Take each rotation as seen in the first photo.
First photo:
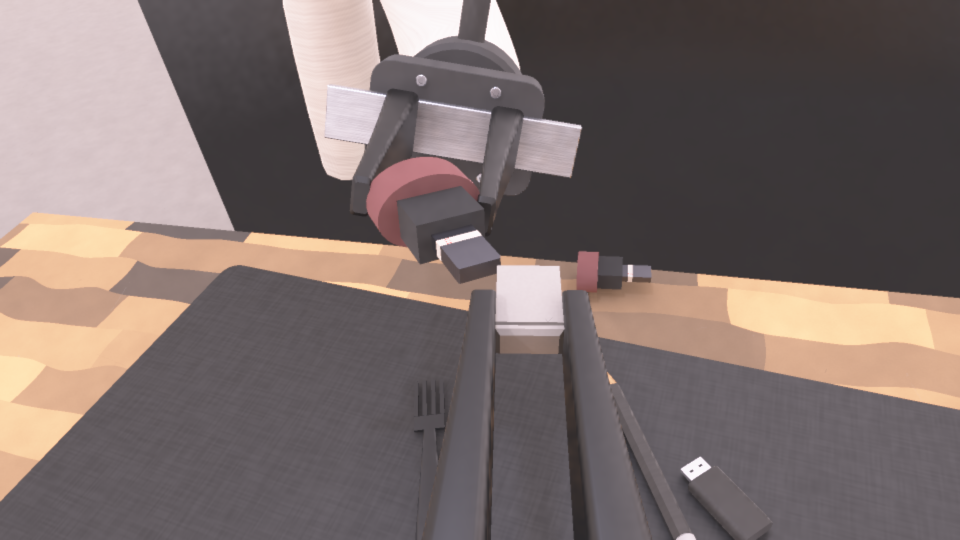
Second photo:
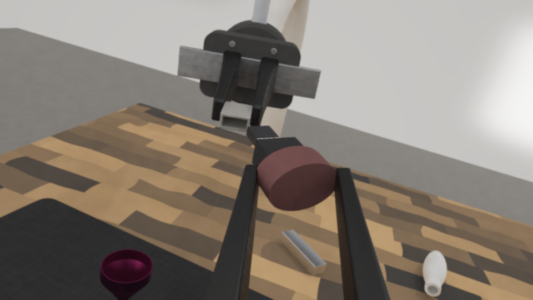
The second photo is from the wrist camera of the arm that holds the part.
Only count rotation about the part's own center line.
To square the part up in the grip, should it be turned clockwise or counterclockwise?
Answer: clockwise
